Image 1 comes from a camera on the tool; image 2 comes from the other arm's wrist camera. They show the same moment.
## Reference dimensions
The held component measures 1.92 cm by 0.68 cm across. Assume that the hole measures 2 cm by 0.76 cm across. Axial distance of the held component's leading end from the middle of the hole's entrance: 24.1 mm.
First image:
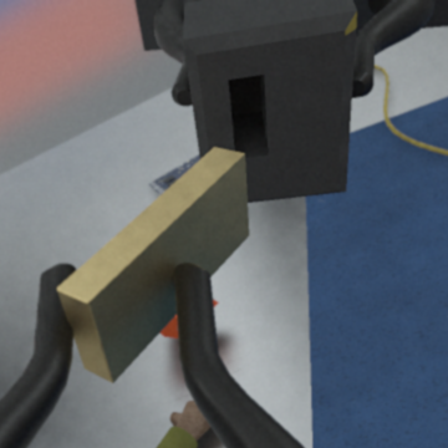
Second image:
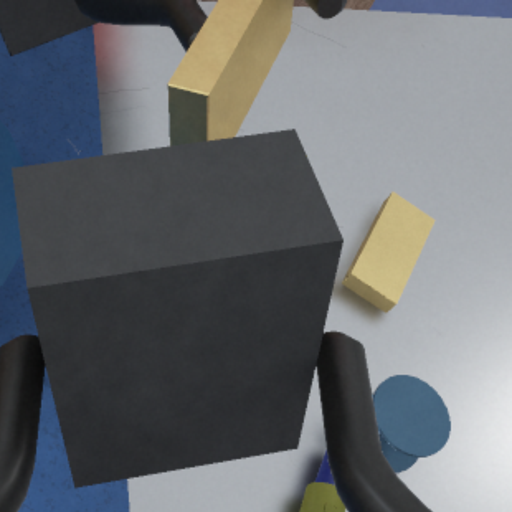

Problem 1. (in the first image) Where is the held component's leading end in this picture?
(233,192)
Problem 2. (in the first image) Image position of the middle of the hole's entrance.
(249,119)
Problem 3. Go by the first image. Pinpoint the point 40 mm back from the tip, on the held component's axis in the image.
(108,316)
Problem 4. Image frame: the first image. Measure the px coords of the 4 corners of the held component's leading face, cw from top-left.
(215,146), (245,153), (250,235), (222,226)
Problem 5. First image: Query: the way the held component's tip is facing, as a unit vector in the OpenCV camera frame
[0.61, -0.62, 0.50]
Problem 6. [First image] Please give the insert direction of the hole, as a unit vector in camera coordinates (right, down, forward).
[0.08, -0.73, 0.68]
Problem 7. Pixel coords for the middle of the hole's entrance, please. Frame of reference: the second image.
(191,242)
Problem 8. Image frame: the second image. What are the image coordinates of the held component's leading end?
(188,139)
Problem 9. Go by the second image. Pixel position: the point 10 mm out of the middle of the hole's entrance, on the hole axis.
(178,195)
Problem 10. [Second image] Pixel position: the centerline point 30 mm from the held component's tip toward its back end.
(250,29)
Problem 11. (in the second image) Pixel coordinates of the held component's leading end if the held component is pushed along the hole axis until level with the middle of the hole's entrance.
(222,245)
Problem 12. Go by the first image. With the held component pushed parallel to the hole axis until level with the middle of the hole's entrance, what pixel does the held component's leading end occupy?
(229,128)
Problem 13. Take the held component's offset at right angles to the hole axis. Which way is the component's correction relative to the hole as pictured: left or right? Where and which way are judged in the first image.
Right
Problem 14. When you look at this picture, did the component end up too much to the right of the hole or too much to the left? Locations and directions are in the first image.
left
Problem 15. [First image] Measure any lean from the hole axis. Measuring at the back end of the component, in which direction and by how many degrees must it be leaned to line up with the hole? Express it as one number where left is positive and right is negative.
-33.1°
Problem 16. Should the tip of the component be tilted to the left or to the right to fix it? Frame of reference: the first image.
The tip should be tilted to the left.
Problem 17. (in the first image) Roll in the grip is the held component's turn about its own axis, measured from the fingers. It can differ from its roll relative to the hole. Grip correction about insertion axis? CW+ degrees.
+13.0°
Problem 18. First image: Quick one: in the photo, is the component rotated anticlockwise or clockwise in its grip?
It's rotated anticlockwise in its grip.
